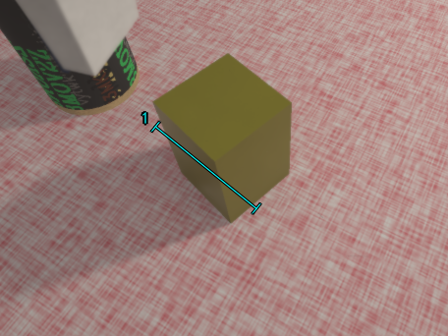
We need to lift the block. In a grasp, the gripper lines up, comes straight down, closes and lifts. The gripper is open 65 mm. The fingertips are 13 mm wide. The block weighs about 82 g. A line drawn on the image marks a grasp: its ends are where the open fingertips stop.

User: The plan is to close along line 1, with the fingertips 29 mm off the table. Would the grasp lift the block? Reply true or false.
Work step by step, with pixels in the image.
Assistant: Open fingertips: (155, 126) and (256, 208)
Way in: clear.
The fingers overlap it by 28 mm from their tips.
Width at the pads: 39 mm
Once gripped, the pads press on it head-on.
Weight: about 82 g
Center of mass: (229, 142), 18 mm horizontally from the middle of where it's gripped
The pads can hold that.
Answer: true
